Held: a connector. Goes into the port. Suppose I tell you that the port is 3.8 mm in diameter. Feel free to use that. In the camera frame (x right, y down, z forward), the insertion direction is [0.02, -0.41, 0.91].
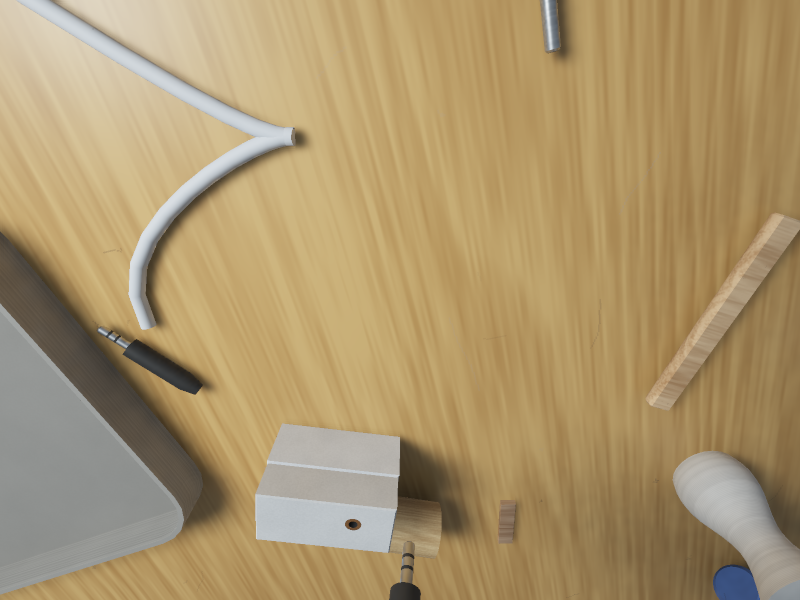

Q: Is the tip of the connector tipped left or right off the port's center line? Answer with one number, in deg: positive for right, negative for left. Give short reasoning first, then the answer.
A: Tip at (409, 543)
10 mm back along its center line: (406, 577)
If it were straight, that would be at (409, 577)
The difference has a component of 2.8 px left
At about 3.58 px/mm, that's 2.8 / 3.58 = 0.8 mm
Its rear end leans asin(0.8 / 10) = 5° that way, so its tip points right
Answer: 5
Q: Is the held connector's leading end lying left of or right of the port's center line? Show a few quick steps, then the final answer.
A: Tip at (409, 543), port at (353, 524)
Gap along the axis ≈ 32.9 mm
Pushed straight in, it lands at (409, 460)
Its miss has a component of 51.1 px right
Scale that way ≈ 2.57 px/mm
Offset = 51.1 / 2.57 = 19.9 mm
Answer: Right
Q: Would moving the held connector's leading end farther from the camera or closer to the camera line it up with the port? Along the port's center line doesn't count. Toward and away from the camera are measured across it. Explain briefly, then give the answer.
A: Tip at (409, 543), port at (353, 524)
Gap along the axis ≈ 32.9 mm
Pushed straight in, it lands at (409, 460)
Its miss has a component of 67.4 px closer to the camera
Scale that way ≈ 1.85 px/mm
Offset = 67.4 / 1.85 = 36.4 mm
Answer: Farther
